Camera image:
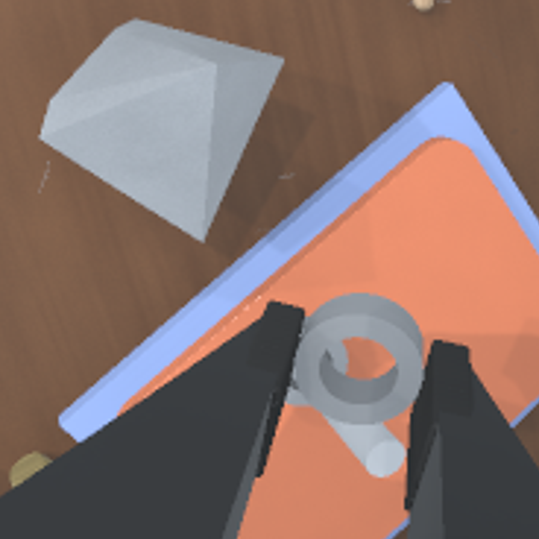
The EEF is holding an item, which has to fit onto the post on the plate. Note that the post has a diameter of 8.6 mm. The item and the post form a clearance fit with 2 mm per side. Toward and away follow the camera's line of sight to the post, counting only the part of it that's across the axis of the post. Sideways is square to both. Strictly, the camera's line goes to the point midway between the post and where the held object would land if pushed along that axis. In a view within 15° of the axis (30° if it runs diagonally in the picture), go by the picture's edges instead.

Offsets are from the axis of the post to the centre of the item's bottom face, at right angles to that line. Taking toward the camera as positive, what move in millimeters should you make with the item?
-31 mm

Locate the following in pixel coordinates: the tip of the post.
(386, 458)

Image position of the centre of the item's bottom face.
(362, 347)

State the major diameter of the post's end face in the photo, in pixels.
43 px

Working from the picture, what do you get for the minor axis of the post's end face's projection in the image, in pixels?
32 px

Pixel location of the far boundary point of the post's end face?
(397, 470)

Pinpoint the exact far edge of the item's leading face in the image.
(394, 392)

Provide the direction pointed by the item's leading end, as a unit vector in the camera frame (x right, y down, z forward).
[0.07, -0.28, 0.96]

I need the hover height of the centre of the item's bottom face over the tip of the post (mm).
11 mm

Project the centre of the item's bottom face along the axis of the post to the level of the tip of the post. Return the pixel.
(337, 323)

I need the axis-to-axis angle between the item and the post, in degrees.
29°
